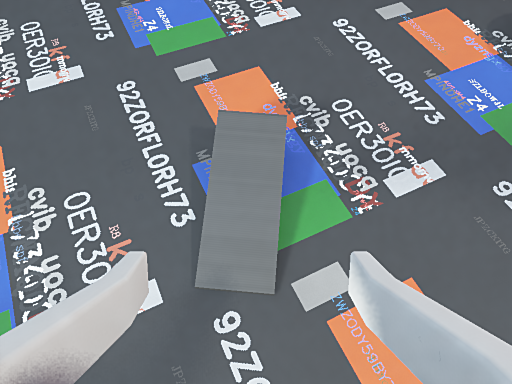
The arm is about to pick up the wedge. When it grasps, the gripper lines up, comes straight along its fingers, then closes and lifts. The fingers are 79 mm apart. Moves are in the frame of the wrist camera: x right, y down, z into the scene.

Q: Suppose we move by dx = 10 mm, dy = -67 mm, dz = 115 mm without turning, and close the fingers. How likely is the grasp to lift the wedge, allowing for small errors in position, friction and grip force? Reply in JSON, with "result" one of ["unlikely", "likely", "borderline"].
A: {"result": "likely"}

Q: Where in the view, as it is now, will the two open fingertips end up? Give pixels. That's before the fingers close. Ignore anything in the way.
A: (209, 141) and (322, 141)

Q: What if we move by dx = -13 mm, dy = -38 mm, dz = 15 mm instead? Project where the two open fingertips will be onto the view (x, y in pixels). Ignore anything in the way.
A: (128, 178) and (311, 178)

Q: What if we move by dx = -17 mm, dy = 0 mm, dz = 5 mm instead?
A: (108, 271) and (304, 271)

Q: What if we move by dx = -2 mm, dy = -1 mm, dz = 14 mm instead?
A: (152, 265) and (336, 265)

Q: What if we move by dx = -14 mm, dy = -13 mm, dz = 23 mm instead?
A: (131, 233) and (306, 233)

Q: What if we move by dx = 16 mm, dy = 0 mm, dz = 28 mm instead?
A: (199, 260) and (368, 260)

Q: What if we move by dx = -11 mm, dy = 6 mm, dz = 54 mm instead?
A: (156, 262) and (304, 262)

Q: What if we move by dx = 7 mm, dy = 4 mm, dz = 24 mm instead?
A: (178, 271) and (351, 271)

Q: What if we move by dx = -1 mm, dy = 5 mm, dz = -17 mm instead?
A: (132, 298) and (359, 297)
